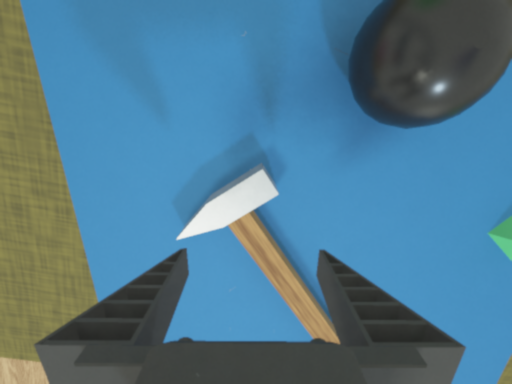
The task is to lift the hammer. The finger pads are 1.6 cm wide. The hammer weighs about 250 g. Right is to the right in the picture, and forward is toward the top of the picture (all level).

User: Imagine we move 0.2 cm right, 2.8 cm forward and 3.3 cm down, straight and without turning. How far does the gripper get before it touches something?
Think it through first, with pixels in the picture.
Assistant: Path of the gripper's tip: [252, 262] to [256, 191]
Height above the table: 6.8 cm to 3.4 cm
Nothing is in the way.
Answer: All the way
